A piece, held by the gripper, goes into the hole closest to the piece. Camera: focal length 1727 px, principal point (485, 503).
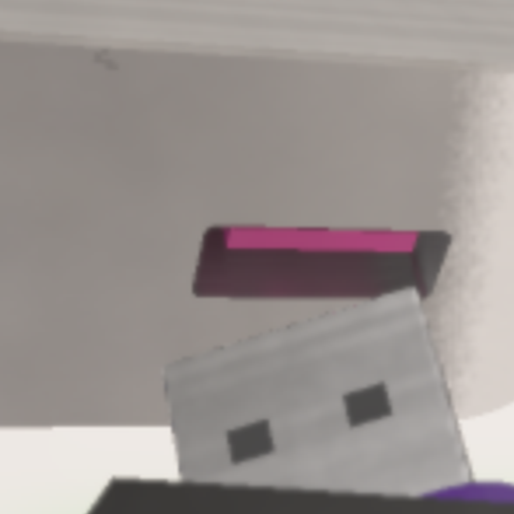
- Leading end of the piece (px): (299, 351)
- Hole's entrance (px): (322, 264)
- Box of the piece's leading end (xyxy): [158, 282, 435, 417]
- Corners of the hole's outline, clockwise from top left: (205, 224), (455, 231), (429, 300), (189, 297)
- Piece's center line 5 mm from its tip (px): (319, 438)
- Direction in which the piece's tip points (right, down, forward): [-0.23, -0.81, 0.53]
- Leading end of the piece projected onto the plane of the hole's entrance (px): (270, 225)
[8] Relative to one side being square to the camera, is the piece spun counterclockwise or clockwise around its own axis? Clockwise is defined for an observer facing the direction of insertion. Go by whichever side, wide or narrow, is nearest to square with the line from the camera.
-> Counterclockwise
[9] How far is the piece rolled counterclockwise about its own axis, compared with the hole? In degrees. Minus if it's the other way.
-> 28
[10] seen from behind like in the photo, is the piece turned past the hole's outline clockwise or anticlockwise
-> anticlockwise
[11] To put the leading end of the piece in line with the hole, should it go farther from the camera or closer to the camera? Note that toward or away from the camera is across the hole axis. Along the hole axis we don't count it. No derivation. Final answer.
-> Farther
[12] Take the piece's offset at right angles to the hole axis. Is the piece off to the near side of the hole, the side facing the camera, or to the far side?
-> near
